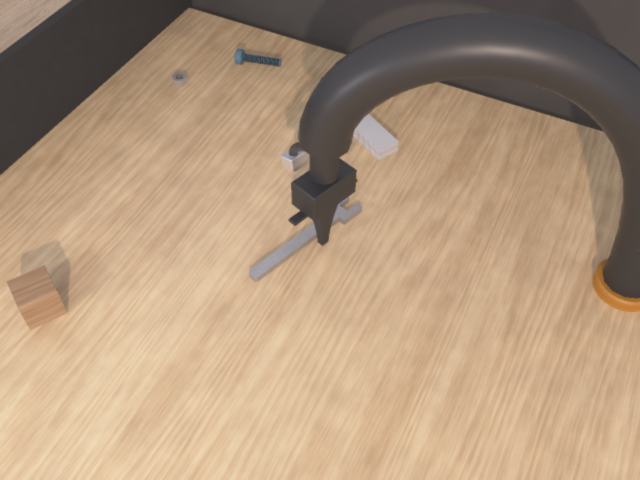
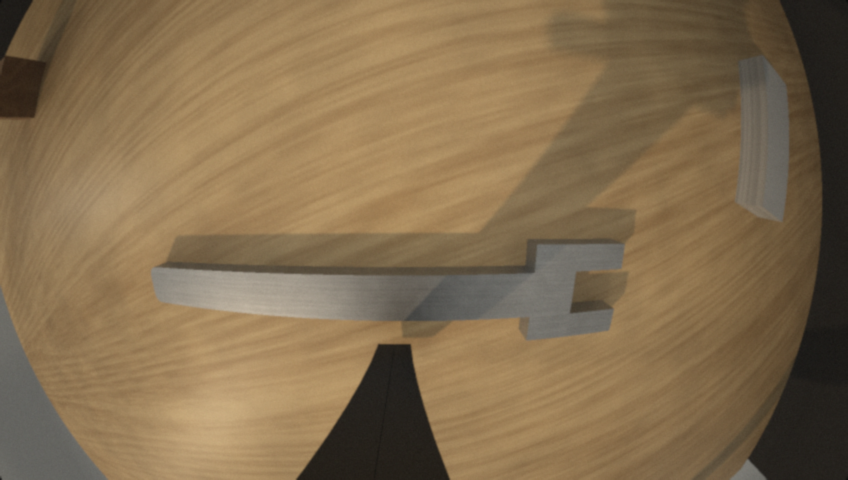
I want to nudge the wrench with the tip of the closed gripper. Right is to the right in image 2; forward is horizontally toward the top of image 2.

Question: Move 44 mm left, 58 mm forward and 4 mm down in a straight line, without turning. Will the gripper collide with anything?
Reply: Yes.
